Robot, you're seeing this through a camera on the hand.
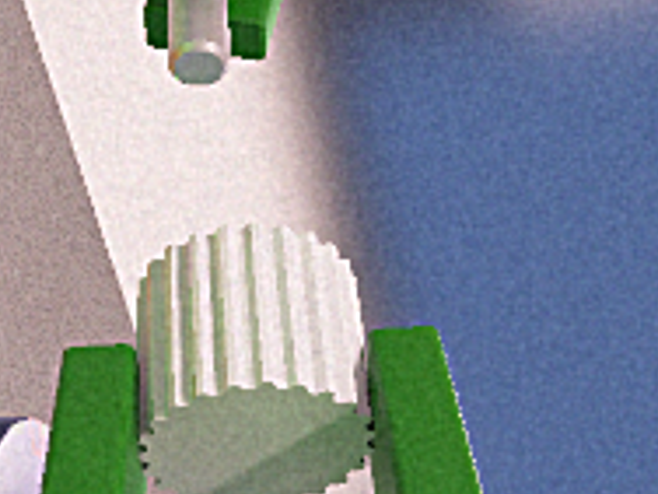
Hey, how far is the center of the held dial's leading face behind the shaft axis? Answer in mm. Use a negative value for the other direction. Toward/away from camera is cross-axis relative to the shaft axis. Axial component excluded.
+7.2
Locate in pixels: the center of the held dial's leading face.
[246, 293]
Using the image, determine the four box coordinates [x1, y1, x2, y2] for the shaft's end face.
[174, 49, 223, 86]
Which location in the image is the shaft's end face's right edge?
[223, 67]
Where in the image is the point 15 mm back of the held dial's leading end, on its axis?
[253, 394]
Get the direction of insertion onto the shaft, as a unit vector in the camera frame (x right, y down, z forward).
[-0.08, -0.75, 0.66]
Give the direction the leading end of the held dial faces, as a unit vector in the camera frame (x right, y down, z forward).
[-0.09, -0.75, 0.66]
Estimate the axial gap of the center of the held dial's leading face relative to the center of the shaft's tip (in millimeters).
34.2
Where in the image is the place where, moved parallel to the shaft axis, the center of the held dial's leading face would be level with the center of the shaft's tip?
[236, 104]
